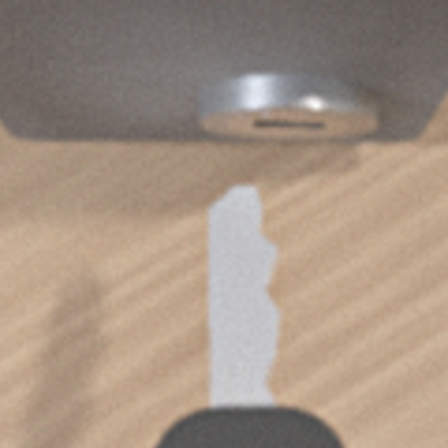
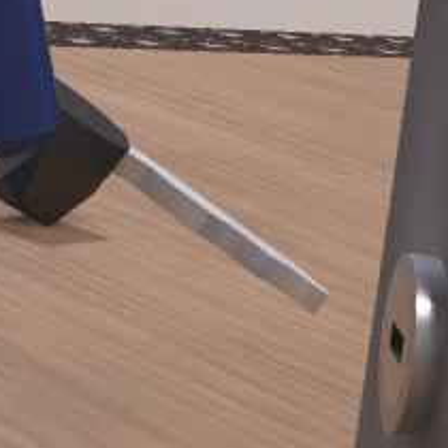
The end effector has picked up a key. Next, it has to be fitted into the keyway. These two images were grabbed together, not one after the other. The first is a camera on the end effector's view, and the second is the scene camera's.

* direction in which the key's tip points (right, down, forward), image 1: [-0.03, -0.91, 0.41]
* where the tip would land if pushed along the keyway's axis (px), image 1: (245, 119)
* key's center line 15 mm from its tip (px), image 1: (246, 314)
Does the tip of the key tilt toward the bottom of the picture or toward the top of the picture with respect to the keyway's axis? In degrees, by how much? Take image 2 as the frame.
down, 29 degrees
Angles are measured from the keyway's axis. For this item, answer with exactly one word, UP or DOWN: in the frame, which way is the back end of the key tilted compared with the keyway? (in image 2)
UP
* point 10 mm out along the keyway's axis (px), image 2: (301, 333)
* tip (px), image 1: (244, 194)
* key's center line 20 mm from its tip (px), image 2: (167, 192)
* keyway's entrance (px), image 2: (397, 342)
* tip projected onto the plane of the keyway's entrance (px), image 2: (393, 309)
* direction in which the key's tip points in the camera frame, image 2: [0.77, 0.60, 0.23]
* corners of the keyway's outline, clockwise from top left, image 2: (393, 320), (404, 338), (400, 366), (389, 346)
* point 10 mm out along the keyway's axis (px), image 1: (287, 218)
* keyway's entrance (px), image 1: (288, 124)
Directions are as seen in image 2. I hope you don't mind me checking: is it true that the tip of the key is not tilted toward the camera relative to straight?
Yes
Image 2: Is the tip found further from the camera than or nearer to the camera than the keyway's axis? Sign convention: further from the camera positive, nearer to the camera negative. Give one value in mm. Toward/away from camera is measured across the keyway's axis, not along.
3.8
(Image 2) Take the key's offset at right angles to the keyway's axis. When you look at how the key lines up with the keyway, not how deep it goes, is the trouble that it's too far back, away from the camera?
Yes
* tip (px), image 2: (319, 302)
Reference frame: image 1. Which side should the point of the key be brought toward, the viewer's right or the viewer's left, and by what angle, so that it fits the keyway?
The viewer's right, 2°
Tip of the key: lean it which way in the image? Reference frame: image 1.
Right
